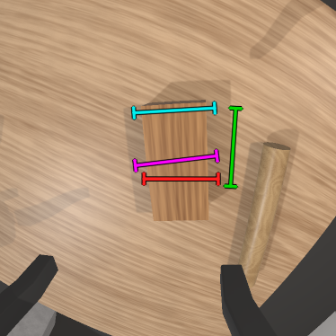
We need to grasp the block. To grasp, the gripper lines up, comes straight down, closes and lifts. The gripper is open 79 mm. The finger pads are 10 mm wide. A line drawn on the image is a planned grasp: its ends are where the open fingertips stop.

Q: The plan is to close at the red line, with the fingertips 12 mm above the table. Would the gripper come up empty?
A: No
